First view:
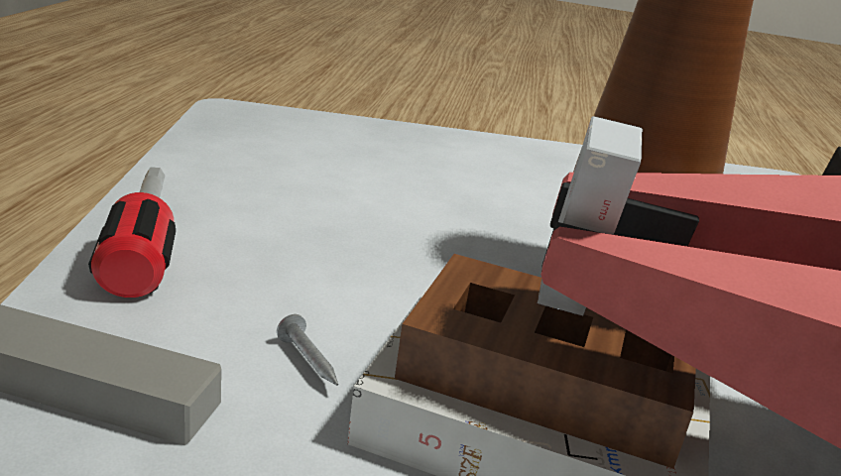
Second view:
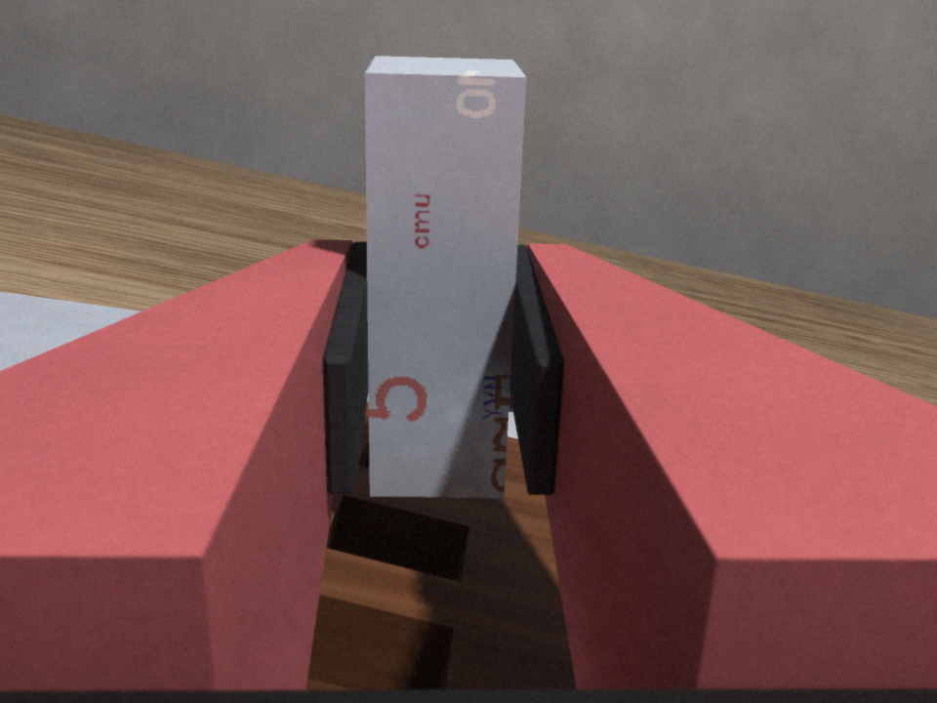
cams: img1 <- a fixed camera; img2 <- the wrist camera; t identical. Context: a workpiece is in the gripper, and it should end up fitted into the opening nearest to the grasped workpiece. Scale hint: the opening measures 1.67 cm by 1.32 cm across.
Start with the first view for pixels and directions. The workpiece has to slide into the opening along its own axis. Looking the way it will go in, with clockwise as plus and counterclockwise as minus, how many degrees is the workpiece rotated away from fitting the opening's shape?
-7°
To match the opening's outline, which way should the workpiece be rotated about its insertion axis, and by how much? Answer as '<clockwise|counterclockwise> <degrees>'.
clockwise 7
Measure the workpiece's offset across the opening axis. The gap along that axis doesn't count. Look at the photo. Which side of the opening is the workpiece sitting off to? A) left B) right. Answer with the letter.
A
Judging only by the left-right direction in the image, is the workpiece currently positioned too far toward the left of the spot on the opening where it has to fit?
Yes
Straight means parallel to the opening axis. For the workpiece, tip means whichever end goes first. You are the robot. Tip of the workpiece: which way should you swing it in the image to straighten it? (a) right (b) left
a
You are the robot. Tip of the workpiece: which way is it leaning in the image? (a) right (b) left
b
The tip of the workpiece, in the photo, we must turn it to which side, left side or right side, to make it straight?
right
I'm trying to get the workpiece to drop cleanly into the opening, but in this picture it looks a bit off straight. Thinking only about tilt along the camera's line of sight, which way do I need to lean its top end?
Away from the camera
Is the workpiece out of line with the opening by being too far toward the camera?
No
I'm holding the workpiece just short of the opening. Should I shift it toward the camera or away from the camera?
I should shift it toward the camera.
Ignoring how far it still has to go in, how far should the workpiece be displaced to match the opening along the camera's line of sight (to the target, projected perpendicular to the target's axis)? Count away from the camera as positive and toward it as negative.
-3 mm
